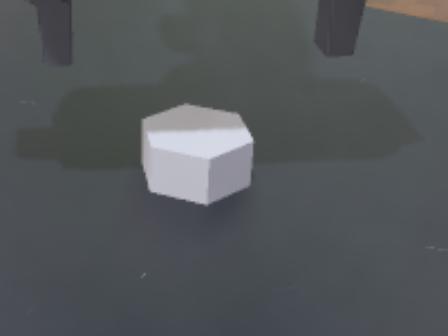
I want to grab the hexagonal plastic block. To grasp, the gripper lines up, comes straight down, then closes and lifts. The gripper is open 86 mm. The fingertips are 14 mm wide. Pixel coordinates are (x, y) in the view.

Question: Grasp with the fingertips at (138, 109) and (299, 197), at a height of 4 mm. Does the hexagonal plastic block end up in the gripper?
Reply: Yes.
